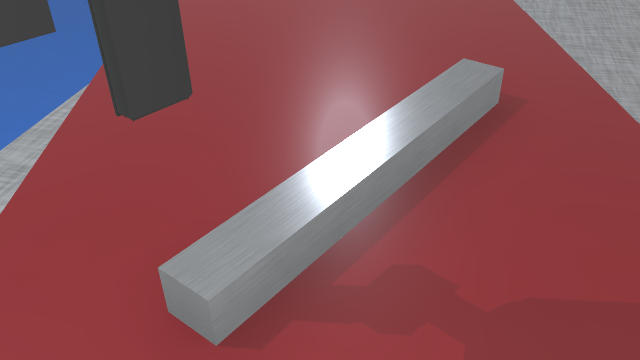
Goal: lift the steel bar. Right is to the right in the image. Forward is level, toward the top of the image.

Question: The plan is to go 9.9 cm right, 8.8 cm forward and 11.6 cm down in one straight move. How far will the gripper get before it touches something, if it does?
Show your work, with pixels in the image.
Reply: Path of the gripper's tip: (81, 67) to (391, 208)
Height above the table: 10.8 cm to -0.8 cm
After 16.4 cm, a finger hits the table at (319, 185).
Answer: About 16.4 cm
